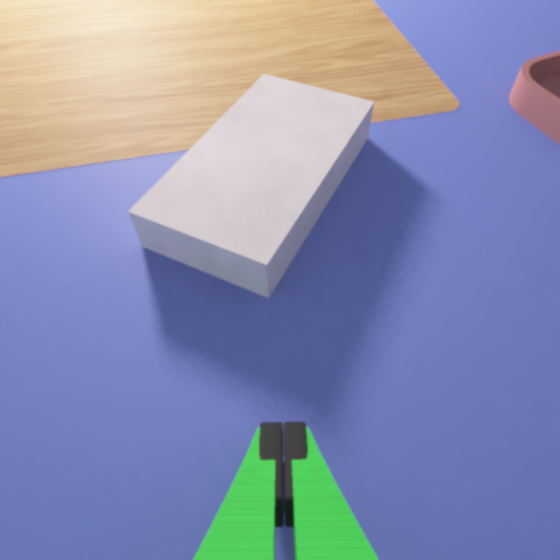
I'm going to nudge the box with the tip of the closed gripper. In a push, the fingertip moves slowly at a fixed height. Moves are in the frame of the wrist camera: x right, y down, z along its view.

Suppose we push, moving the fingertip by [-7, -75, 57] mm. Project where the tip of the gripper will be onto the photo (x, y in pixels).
[267, 232]

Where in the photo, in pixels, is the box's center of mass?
[265, 169]

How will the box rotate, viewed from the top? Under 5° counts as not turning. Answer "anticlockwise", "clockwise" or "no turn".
no turn
